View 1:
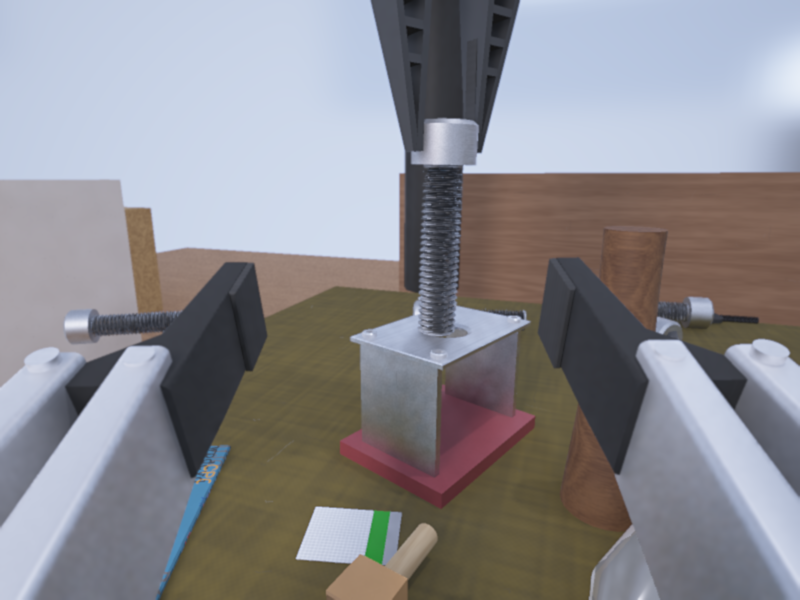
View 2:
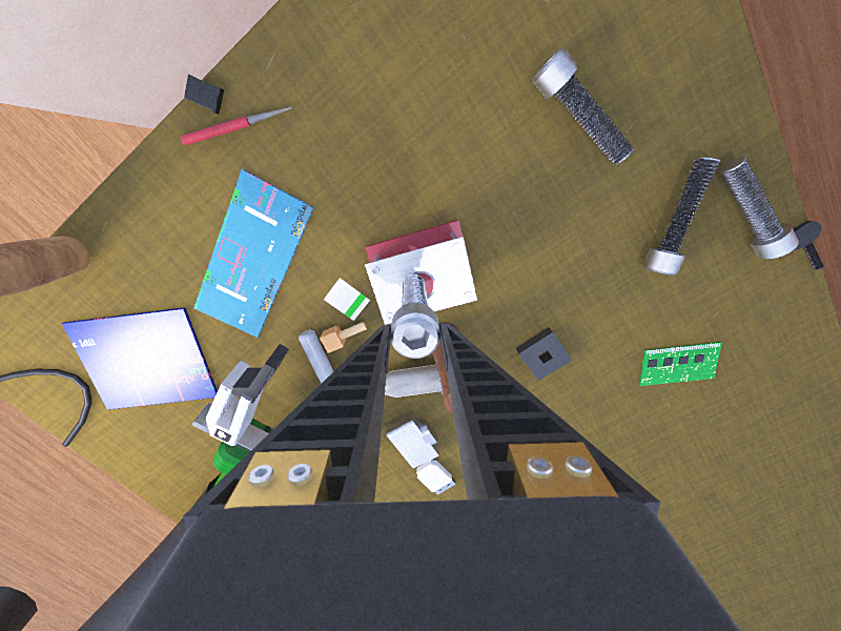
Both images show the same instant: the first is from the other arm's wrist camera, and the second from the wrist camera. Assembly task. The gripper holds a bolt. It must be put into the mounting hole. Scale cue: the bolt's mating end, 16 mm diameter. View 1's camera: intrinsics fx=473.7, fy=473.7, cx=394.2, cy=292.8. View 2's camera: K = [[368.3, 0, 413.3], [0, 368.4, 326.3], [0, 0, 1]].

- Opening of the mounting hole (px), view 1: (447,329)
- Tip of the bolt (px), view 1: (436,330)
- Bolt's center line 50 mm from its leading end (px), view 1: (441,210)
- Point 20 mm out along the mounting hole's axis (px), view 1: (448,284)
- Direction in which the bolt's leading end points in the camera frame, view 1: [-0.02, 0.97, 0.26]
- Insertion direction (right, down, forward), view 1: [0.00, 0.97, 0.24]
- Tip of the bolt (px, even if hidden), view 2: (413,284)
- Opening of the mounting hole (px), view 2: (421,285)
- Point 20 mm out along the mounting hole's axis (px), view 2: (422,294)
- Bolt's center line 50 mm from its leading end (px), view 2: (414,311)
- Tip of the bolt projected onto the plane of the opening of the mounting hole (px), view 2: (413,284)
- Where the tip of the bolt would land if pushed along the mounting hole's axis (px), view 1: (436,331)

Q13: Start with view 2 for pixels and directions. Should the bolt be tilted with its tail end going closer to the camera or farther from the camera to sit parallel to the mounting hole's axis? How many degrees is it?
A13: Closer, 2°

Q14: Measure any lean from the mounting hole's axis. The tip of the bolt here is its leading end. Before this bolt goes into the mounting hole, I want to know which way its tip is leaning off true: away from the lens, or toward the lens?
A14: Toward the lens

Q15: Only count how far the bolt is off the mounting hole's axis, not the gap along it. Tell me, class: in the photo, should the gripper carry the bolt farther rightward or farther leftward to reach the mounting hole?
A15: It should carry it farther rightward.

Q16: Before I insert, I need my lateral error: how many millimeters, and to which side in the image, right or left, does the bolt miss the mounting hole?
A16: 5 mm, left

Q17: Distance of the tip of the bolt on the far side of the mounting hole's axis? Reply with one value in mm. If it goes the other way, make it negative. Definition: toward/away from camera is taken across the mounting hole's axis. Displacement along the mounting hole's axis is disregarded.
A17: -1

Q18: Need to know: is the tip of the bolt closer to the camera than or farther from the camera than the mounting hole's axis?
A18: Closer

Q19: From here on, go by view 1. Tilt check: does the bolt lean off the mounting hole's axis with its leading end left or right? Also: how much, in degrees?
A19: Left, 1°
